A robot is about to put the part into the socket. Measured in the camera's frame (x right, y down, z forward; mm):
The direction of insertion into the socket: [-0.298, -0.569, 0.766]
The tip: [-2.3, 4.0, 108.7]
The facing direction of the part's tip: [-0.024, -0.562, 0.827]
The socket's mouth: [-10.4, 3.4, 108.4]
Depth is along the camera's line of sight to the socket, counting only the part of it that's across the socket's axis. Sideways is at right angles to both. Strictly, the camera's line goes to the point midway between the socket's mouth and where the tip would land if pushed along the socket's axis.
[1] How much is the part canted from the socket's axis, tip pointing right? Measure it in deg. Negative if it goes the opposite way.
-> +14.6

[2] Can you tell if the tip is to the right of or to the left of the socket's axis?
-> right

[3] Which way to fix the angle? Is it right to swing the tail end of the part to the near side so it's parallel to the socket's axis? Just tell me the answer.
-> no

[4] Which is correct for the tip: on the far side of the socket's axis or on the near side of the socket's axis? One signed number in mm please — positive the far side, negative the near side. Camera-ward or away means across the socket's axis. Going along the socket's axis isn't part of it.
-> +2.8
